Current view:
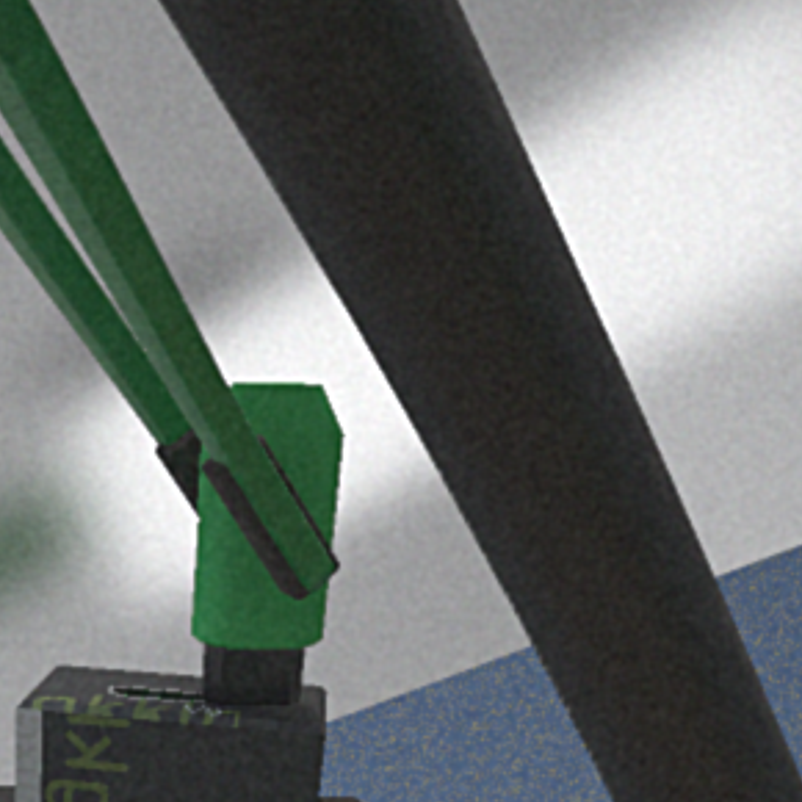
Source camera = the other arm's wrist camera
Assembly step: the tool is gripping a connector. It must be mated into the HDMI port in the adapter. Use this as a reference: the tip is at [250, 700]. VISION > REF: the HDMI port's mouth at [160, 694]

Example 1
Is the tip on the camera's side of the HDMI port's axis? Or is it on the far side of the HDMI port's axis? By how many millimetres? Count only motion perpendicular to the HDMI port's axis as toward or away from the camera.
1.2 mm to the camera's side
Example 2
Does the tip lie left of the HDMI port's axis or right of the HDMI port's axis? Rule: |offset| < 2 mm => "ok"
right
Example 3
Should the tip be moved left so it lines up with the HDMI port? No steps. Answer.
yes
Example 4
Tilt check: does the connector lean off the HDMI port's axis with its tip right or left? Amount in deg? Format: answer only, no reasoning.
0°
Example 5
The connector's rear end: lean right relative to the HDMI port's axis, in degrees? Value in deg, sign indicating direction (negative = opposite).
0
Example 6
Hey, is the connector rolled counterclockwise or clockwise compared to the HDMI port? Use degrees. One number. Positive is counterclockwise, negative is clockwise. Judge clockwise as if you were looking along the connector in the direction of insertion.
14
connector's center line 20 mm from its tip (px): [262, 559]
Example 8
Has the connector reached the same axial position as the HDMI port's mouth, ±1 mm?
yes
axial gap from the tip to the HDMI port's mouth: 0.3 mm
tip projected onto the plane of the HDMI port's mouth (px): [250, 702]
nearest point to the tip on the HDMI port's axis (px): [160, 692]
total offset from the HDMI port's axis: 13.0 mm
